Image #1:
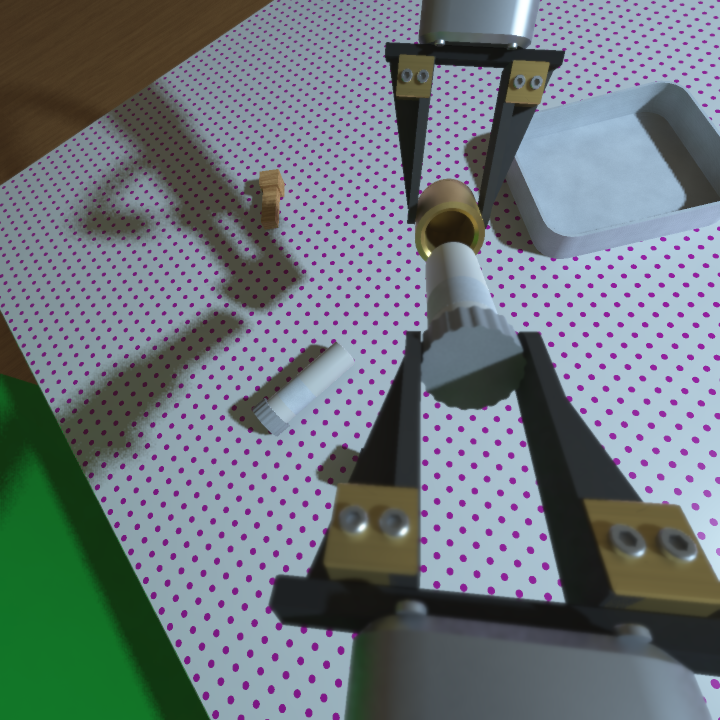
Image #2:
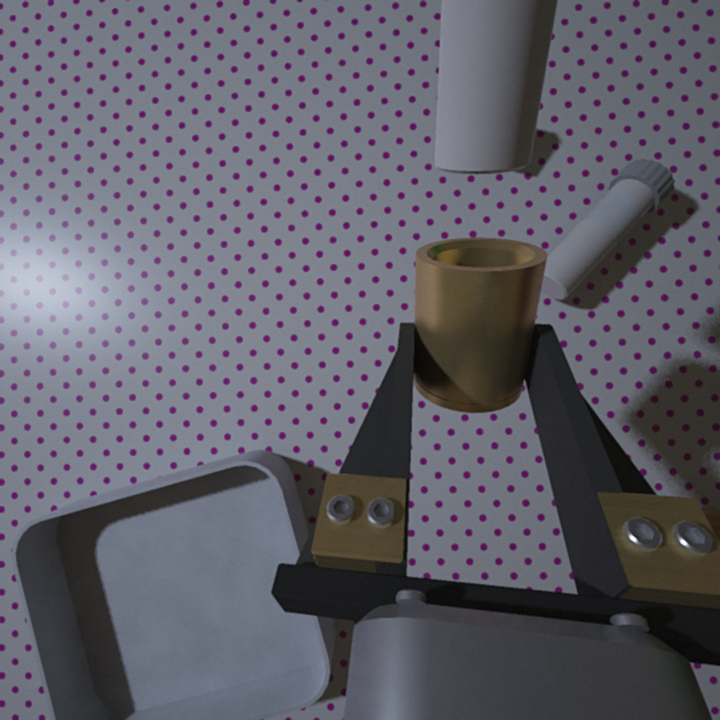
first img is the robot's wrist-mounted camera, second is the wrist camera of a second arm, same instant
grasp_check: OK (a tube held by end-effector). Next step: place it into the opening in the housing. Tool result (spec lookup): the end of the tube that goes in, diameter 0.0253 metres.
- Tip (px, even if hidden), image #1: (450, 266)
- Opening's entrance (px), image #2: (478, 252)
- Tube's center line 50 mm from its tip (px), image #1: (459, 312)
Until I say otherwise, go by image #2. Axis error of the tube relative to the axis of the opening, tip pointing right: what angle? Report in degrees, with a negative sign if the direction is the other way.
-1
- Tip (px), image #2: (480, 166)
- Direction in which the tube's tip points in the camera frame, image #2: [0.06, 0.82, 0.57]
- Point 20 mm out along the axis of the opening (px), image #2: (486, 176)
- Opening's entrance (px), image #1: (449, 237)
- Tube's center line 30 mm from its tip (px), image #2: (495, 24)
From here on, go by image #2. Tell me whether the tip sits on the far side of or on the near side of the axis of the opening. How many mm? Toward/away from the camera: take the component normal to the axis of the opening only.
Far side, 6.5 mm
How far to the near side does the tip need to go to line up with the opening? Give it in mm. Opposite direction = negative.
6.5
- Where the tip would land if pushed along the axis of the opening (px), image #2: (473, 246)
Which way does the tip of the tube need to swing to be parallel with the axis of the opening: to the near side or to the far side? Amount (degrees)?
Near side, 5°
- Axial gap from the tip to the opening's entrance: 21.9 mm
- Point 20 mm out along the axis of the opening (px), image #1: (451, 252)
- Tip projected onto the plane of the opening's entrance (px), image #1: (448, 249)
